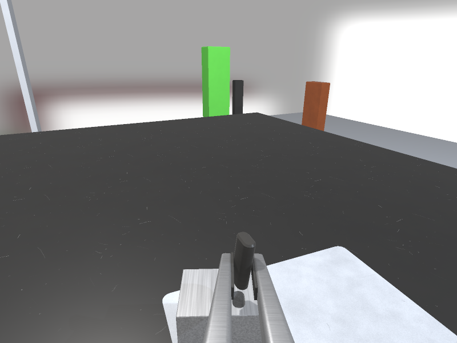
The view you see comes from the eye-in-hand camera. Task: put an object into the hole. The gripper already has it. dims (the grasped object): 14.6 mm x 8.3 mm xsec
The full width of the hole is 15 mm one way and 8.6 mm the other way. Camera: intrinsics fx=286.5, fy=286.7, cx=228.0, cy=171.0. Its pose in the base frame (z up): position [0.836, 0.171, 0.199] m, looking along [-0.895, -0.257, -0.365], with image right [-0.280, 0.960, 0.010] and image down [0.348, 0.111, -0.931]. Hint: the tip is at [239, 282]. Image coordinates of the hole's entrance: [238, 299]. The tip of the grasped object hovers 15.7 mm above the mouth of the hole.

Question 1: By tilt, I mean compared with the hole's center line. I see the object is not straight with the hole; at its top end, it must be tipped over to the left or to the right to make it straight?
It must be tipped to the left.
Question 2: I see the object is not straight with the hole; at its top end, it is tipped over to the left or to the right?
It is tipped to the right.
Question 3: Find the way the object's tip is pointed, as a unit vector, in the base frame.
[-0.05, -0.11, -0.99]
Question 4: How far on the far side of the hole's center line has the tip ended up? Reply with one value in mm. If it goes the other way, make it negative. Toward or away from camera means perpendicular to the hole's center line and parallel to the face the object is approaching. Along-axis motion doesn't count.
-1.3
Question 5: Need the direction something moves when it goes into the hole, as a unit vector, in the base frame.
[0.00, 0.00, -1.00]
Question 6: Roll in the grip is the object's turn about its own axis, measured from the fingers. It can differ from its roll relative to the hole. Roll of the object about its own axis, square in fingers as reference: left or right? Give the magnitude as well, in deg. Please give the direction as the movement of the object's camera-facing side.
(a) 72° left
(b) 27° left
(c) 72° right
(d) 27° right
d
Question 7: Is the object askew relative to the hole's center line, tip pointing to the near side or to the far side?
Far side
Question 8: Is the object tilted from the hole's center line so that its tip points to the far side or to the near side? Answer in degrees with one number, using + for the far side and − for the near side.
+4
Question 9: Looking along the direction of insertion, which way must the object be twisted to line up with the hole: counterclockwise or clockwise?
clockwise
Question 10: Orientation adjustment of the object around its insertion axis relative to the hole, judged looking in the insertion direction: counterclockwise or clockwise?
clockwise
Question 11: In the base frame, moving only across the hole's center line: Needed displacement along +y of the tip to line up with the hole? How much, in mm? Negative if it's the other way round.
-0.4
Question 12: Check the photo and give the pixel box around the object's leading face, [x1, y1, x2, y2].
[232, 275, 246, 289]
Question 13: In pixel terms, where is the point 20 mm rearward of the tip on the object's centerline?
[242, 259]
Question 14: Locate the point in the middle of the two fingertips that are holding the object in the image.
[241, 257]
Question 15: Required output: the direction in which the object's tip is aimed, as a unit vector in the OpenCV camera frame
[-0.10, 0.89, 0.44]
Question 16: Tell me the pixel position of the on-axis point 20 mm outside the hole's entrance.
[239, 275]
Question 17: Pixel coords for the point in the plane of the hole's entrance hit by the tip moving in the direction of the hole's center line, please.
[238, 300]
